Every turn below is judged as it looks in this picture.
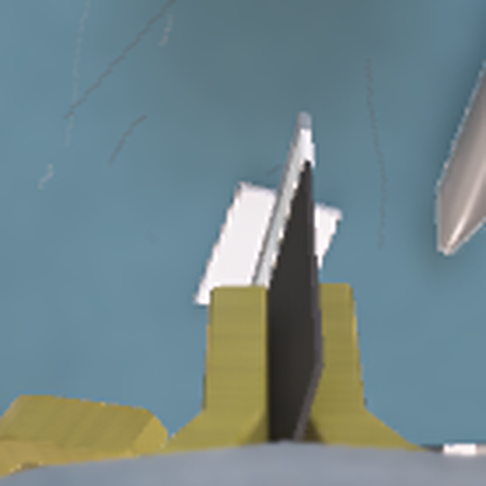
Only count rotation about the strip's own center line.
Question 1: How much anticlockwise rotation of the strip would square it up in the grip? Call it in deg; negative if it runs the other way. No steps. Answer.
16
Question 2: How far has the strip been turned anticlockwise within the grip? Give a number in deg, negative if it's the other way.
-16
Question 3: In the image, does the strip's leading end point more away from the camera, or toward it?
Away
